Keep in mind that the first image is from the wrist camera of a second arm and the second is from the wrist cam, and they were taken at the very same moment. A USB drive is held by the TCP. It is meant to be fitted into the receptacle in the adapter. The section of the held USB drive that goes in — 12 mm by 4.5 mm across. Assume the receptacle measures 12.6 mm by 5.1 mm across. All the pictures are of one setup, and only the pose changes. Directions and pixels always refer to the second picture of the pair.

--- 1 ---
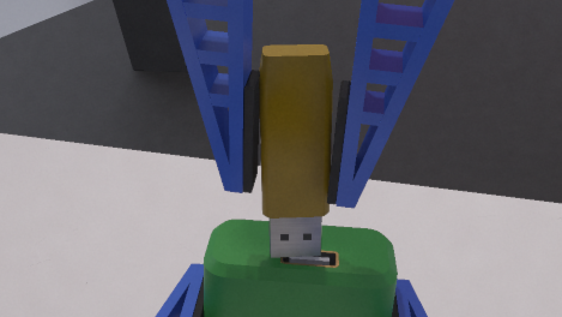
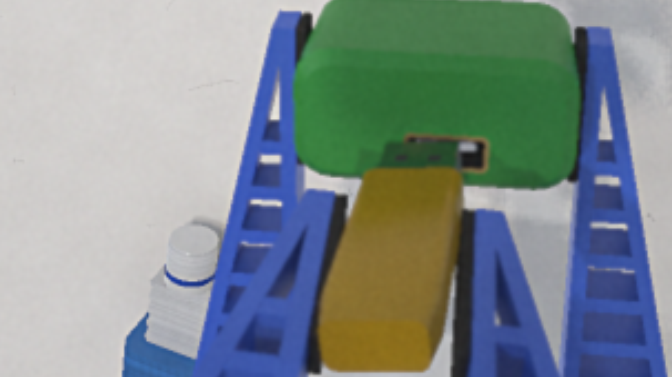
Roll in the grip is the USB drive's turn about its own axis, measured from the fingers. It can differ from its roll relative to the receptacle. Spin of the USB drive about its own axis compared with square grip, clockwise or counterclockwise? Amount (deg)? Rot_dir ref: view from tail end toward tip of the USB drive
Counterclockwise, 11°
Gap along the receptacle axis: 1.2 mm

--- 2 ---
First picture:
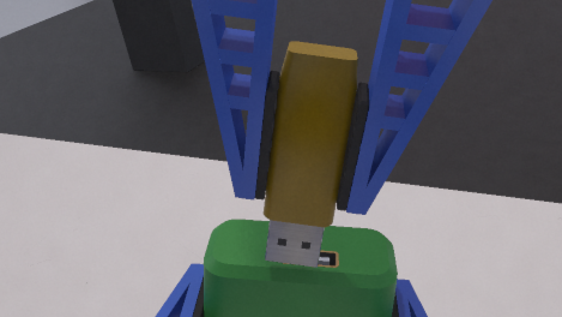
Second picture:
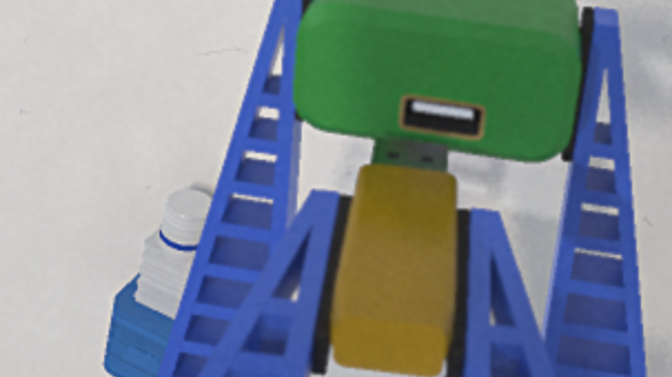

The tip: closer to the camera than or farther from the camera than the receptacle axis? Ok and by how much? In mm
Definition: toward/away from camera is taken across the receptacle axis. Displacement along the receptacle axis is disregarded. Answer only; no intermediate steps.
Farther, 5.9 mm

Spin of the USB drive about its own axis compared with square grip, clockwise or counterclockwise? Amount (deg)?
0°
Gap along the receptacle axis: 3.4 mm

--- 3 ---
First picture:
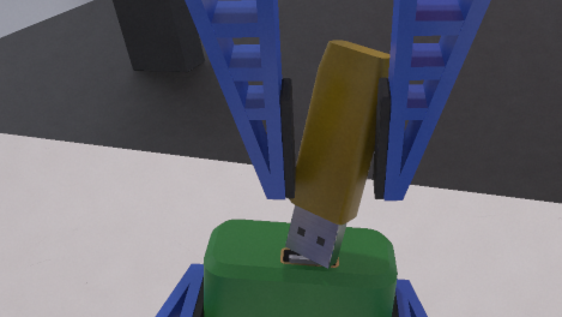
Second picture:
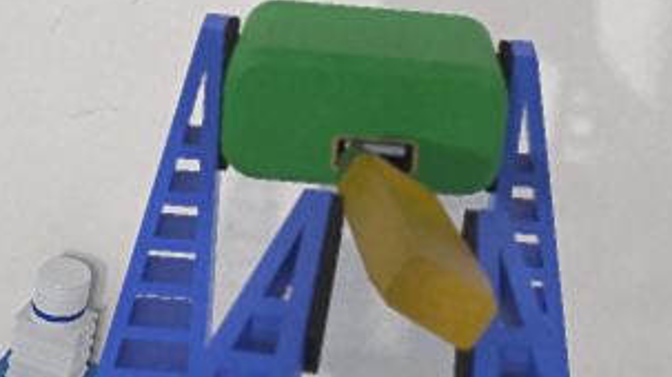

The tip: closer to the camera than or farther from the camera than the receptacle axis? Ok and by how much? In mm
Farther, 1.5 mm

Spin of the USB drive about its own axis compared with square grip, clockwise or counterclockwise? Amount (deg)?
Clockwise, 29°
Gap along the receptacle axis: 1.8 mm

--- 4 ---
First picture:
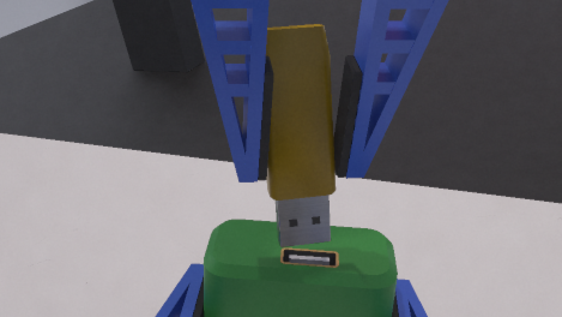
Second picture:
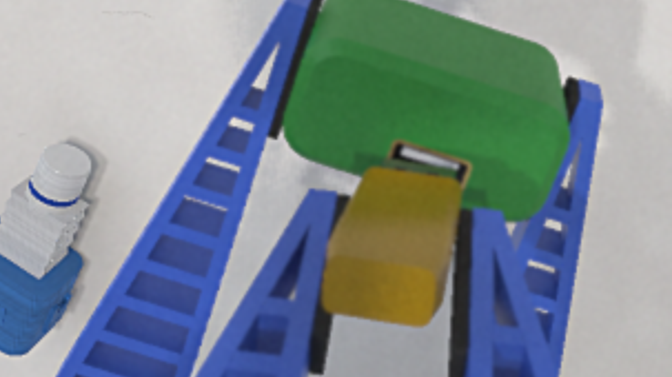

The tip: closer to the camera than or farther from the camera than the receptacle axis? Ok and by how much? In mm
Closer, 0.5 mm

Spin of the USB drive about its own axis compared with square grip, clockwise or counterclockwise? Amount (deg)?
0°
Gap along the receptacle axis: 4.5 mm
